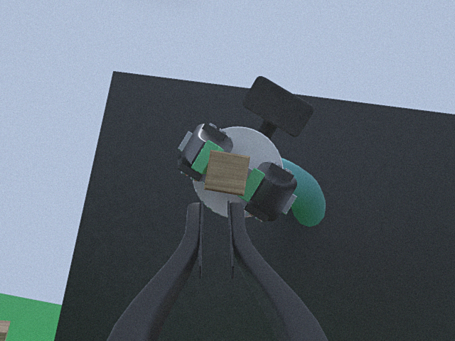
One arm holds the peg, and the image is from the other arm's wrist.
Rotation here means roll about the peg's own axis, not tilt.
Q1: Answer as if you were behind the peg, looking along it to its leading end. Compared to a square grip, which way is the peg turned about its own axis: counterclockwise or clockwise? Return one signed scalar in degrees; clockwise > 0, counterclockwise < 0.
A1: 21.9

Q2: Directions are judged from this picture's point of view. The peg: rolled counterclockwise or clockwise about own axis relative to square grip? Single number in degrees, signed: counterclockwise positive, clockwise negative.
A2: 21.9

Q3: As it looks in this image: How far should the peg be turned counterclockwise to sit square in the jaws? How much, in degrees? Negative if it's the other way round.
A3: -21.9
